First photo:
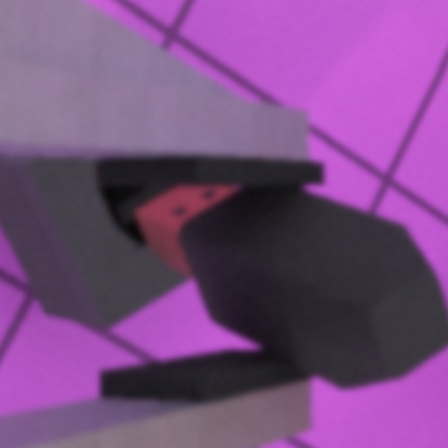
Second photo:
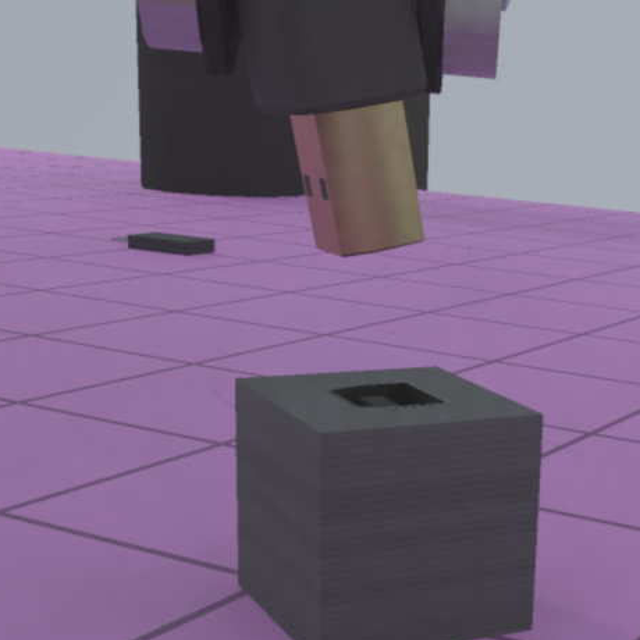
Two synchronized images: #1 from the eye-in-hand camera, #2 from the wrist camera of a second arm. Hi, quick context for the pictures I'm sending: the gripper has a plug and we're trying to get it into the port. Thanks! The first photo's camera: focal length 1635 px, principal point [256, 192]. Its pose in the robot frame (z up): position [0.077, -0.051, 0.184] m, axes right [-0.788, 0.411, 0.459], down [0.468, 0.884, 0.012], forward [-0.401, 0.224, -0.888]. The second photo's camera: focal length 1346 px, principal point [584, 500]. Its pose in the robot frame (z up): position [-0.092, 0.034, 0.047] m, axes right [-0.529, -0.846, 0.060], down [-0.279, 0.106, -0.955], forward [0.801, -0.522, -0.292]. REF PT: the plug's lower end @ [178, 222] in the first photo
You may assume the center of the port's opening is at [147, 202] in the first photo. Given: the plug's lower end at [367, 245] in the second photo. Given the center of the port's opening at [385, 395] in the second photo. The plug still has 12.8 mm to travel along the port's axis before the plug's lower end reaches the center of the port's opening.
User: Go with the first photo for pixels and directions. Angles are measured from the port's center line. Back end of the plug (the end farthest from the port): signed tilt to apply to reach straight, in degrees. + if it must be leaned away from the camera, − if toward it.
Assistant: -6°
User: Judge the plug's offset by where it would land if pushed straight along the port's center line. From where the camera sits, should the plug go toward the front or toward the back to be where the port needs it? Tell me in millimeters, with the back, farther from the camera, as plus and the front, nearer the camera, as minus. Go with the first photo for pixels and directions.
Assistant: +2 mm
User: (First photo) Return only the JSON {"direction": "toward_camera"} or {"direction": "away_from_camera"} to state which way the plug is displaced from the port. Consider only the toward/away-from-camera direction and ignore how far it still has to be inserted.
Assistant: {"direction": "toward_camera"}
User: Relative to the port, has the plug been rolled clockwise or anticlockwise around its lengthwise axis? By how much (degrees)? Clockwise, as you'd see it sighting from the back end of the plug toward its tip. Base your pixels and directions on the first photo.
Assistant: 0°
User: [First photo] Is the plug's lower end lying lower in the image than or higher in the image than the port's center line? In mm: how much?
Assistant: Lower, 2 mm
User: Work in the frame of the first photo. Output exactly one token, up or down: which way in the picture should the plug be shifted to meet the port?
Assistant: up
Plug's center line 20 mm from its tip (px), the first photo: [284, 268]
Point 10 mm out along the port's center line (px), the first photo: [186, 203]
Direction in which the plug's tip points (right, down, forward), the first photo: [-0.52, -0.19, 0.83]
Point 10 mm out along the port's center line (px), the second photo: [387, 282]
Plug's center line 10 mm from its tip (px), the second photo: [346, 127]
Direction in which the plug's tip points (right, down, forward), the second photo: [0.12, 0.92, 0.38]
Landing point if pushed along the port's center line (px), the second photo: [365, 389]
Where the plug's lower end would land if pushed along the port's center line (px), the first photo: [129, 219]
